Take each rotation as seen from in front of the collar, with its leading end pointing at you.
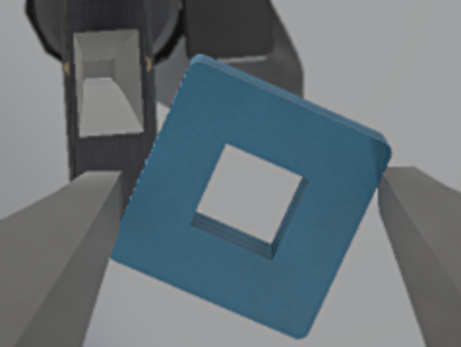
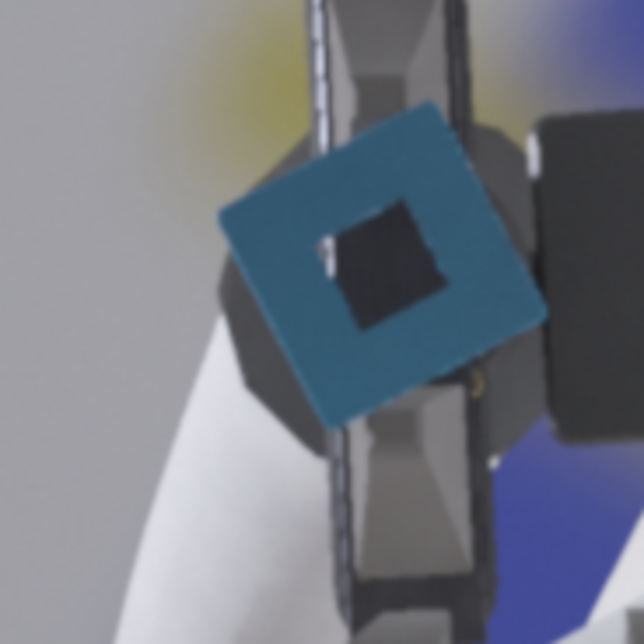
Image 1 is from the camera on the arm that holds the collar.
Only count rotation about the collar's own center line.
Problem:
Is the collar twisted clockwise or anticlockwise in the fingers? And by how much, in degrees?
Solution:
Anticlockwise, 25°
